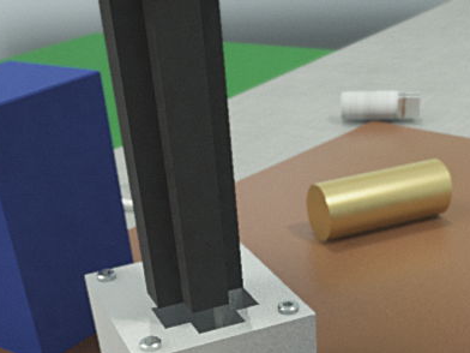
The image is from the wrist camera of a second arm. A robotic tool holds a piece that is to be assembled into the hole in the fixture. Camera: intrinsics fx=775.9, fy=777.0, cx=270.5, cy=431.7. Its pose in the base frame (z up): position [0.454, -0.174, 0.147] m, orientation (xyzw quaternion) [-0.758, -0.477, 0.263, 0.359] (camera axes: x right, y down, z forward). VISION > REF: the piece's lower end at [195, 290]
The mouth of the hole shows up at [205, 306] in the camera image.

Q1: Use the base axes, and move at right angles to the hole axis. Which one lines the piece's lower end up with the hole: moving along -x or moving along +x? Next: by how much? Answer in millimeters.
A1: +x, 2 mm
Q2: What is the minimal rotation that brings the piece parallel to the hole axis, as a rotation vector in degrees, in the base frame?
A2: [0, 0, 0]
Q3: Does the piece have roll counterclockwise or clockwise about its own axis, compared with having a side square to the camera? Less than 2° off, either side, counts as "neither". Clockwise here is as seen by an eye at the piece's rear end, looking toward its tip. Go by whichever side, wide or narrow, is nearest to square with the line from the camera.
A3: Counterclockwise
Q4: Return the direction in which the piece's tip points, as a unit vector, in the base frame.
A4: [0.00, 0.00, -1.00]
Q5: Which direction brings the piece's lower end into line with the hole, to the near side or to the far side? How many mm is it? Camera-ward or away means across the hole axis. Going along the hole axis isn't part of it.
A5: Near side, 1 mm
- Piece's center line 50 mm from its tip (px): [170, 96]
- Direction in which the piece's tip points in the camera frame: [0.06, 0.79, 0.60]
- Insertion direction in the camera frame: [0.06, 0.79, 0.60]
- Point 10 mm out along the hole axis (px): [201, 273]
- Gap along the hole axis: 5 mm
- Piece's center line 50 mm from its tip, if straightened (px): [170, 96]
